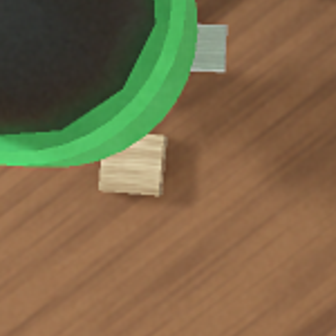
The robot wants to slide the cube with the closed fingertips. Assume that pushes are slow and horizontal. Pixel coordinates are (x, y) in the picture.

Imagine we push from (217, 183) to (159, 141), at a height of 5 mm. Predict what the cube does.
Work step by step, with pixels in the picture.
In the picture, it goes mostly left.
The center of mass is at (133, 163).
The push's line passes above the center of mass.
Pushing left, above the center of mass, turns it counterclockwise.
Answer: It slides, and turns counterclockwise by about 20° (seen from above).
